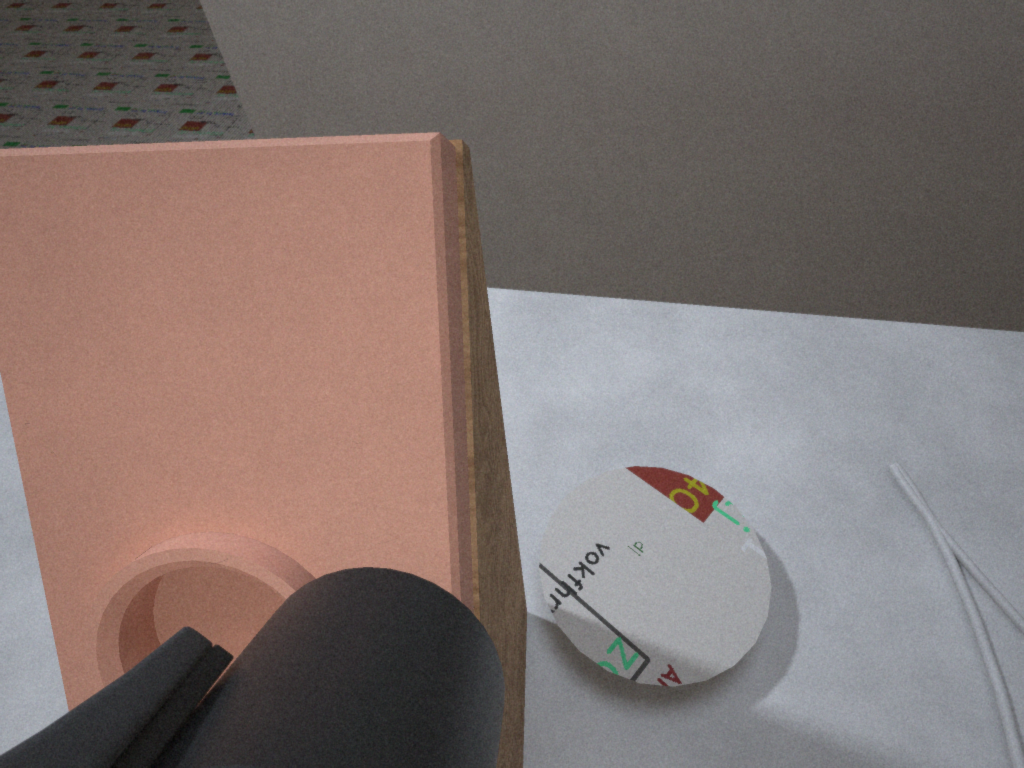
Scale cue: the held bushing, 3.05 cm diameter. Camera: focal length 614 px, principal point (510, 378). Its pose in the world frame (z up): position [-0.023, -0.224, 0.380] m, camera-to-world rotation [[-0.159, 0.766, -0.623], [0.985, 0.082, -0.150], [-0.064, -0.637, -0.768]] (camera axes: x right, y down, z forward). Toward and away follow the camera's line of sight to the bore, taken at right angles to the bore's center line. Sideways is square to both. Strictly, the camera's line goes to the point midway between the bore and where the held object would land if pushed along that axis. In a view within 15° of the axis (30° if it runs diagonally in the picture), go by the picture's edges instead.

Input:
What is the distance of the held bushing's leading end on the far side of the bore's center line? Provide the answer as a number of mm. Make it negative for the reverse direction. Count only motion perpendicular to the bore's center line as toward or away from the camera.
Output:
-23.1
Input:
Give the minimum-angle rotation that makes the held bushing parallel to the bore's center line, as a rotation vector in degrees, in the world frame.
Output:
[0, 2, 0]
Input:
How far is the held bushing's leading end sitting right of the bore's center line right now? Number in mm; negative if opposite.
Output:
20.1
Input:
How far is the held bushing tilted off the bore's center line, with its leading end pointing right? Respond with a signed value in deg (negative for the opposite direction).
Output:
1
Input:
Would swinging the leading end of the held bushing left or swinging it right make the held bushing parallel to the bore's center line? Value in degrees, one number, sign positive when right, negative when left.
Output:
-1
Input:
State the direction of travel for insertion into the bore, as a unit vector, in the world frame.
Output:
[-0.78, -0.09, -0.62]
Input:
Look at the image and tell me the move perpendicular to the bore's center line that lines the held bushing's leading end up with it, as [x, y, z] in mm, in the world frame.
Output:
[8.5, -28.7, -6.5]
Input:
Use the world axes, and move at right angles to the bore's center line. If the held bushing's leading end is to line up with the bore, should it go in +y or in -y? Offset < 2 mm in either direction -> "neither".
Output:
-y
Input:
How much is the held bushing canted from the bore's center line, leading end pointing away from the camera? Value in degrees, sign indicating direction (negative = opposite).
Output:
2
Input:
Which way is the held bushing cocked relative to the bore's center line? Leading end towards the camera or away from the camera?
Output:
away
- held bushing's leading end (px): (379, 684)
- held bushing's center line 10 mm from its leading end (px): (351, 748)
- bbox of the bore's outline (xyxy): [109, 574, 311, 757]
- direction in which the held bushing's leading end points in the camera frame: [0.08, -0.18, 0.98]
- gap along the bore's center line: 12.3 mm
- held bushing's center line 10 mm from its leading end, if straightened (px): (352, 751)
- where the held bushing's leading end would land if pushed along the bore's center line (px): (403, 623)
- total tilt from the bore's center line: 2 degrees
